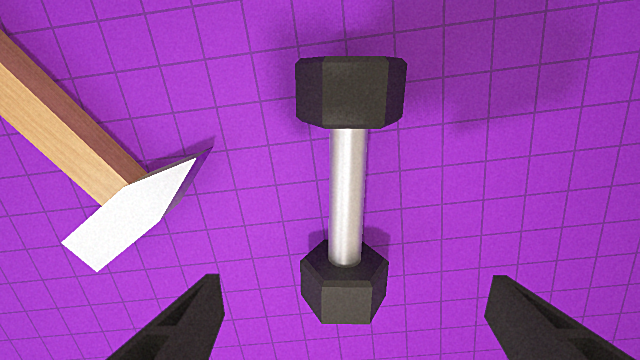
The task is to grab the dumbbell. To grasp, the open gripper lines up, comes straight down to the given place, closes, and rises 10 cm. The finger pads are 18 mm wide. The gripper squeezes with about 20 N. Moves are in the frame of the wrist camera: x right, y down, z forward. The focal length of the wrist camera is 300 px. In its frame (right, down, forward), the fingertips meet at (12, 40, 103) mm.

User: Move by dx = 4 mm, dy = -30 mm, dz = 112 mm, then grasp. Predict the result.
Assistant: It's held firmly, and lifts cleanly.

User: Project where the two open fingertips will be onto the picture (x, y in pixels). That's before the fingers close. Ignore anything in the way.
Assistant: (278, 193) and (405, 193)

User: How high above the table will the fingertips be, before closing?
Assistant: 19 mm

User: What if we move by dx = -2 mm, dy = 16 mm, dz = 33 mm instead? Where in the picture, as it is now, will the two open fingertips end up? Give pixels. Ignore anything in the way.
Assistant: (242, 300) and (443, 302)

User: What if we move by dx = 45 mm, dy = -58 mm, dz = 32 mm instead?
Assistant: (344, 139) and (548, 138)
